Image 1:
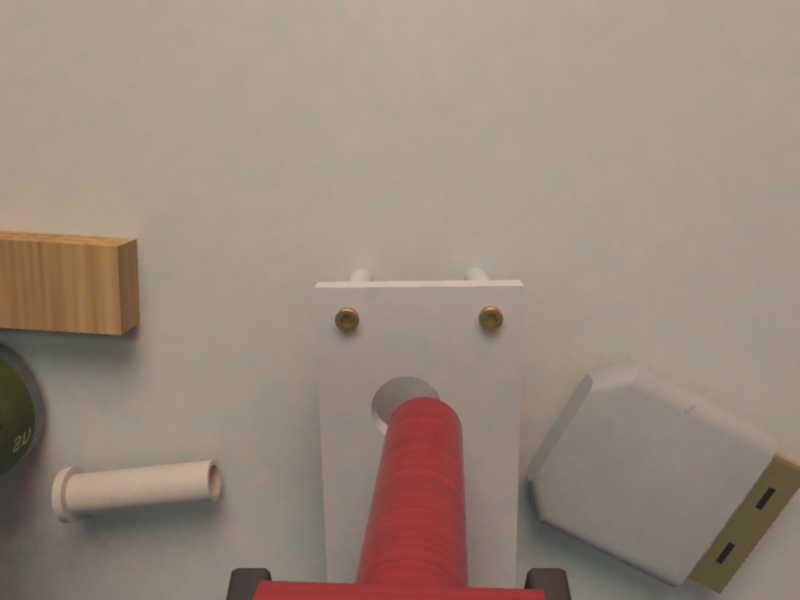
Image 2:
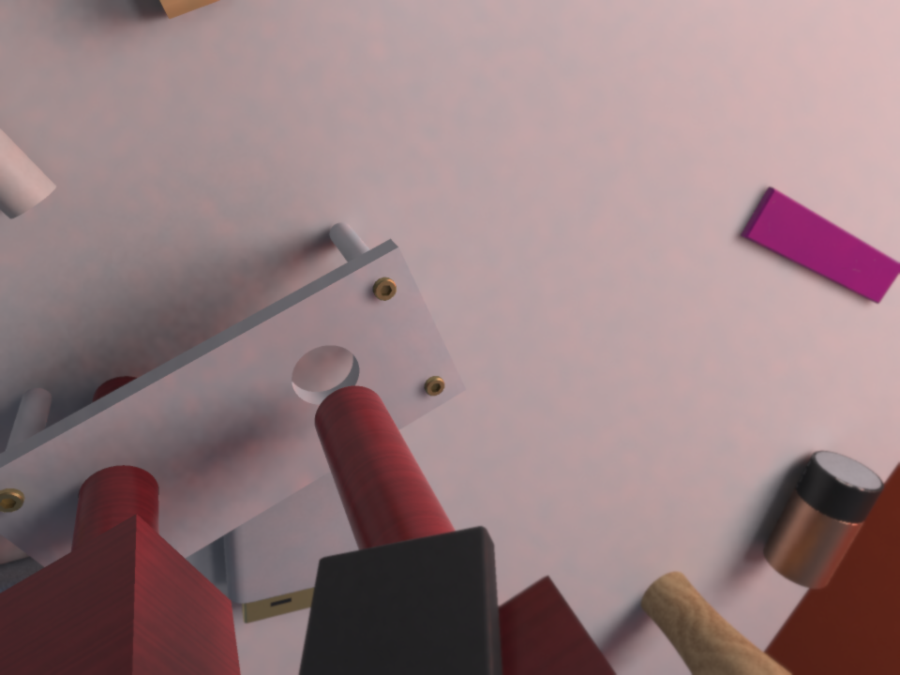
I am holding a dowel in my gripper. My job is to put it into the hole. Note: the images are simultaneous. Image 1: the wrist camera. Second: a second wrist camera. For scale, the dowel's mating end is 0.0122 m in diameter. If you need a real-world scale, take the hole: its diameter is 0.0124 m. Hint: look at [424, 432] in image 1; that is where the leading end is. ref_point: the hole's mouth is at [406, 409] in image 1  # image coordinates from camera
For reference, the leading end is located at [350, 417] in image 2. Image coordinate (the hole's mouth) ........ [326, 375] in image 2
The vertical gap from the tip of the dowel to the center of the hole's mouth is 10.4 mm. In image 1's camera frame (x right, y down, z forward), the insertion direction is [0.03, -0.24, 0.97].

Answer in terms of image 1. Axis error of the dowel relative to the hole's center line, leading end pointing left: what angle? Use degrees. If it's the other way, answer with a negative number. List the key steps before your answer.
Leading end at [424, 432]
30 mm back along its center line: [415, 537]
If it were straight, that would be at [427, 537]
The difference has a component of 11.5 px left
At about 8.34 px/mm, that's 11.5 / 8.34 = 1.4 mm
Its rear end leans asin(1.4 / 30) = 3° that way, so its leading end points right
Final answer: -3

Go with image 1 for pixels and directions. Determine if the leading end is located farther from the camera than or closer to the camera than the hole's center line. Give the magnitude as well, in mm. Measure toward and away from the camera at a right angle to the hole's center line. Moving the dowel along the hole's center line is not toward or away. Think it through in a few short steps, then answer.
Image 1: leading end at [424, 432], hole at [406, 409]
Image 2: leading end at [350, 417], hole at [326, 375]
Let g be the gap along the axis, d the offset away from image 1's camera, and s the offset to the right in image 1
s ≈ 3.1 mm
In image 1 it looks 3.5 mm out along the axis: 0.39 g + 0.92 d - 0.03 s = 3.5
In image 2 it looks 8.2 mm out along the axis: 0.54 g + 0.09 d + 0.84 s = 8.2
Solving: g = 10.5 mm, d = -0.5 mm
Final answer: closer, 0.5 mm
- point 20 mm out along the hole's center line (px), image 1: [404, 462]
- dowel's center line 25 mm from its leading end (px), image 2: [393, 510]
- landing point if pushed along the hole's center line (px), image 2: [335, 386]
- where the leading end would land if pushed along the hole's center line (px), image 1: [424, 407]
